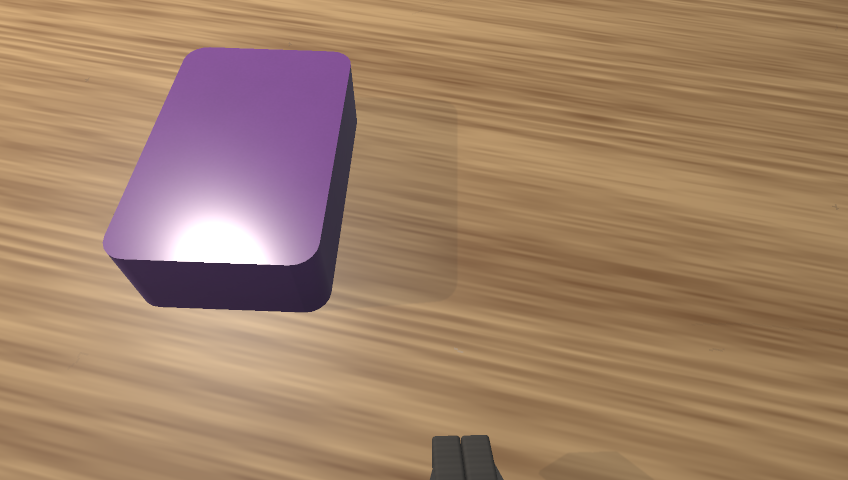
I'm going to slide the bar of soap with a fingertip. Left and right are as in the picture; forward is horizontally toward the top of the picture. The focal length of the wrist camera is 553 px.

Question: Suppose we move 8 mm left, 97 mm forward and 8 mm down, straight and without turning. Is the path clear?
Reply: Yes
